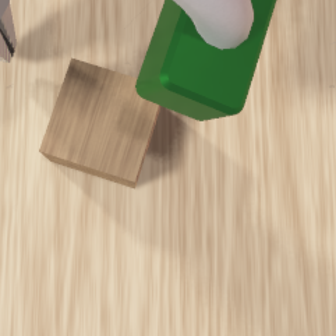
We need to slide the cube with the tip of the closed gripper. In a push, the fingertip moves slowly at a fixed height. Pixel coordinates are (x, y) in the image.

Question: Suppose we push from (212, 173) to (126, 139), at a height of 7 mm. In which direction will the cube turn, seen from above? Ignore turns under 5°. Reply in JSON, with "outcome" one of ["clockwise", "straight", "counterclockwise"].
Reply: {"outcome": "straight"}
